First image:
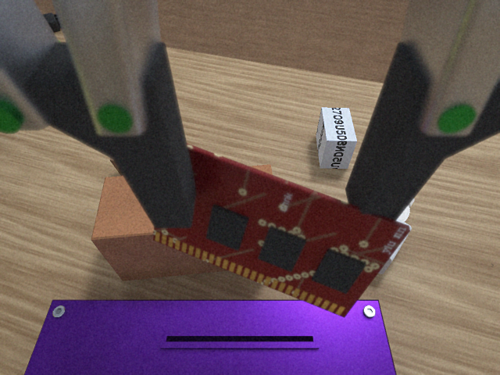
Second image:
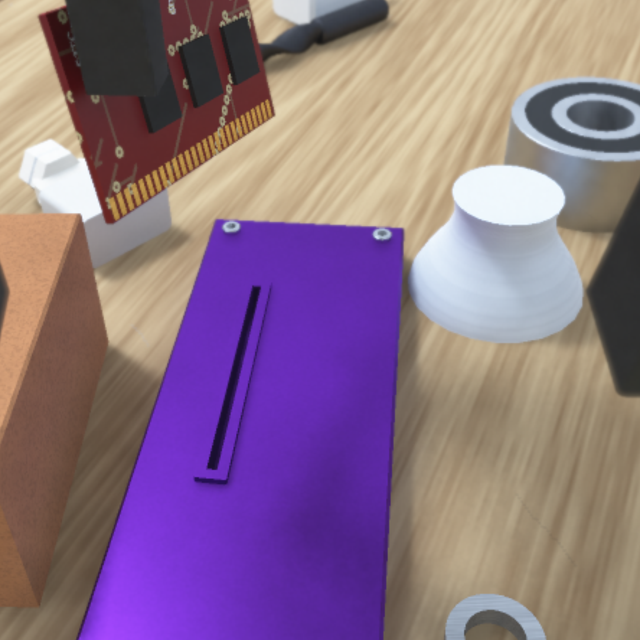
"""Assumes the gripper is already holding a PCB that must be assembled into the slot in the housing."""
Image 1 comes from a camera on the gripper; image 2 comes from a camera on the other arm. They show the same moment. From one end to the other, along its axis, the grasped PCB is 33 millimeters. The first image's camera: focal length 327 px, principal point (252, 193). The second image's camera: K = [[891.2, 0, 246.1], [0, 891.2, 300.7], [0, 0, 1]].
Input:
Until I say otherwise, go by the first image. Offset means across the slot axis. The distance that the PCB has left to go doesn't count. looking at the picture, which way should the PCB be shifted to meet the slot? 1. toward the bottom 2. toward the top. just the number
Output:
1

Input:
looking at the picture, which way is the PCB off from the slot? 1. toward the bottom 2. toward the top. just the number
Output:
2

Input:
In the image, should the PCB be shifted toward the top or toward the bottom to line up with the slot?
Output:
Toward the bottom

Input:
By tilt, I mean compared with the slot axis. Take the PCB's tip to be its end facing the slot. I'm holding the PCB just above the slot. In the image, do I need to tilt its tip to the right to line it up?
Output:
Yes

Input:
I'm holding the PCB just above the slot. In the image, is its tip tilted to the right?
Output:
No

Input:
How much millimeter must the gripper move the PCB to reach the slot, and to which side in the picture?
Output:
3.2 mm to the left

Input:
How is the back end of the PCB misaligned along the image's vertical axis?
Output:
Tilted up

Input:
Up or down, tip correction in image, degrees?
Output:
Up 13°

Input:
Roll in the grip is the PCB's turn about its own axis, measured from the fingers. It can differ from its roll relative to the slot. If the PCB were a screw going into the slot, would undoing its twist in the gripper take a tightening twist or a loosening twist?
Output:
It would take a loosening twist of 17 degrees.

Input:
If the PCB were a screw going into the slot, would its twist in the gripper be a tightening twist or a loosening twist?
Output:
It would be a tightening twist of 17 degrees.

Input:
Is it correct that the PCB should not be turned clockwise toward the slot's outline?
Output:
Yes
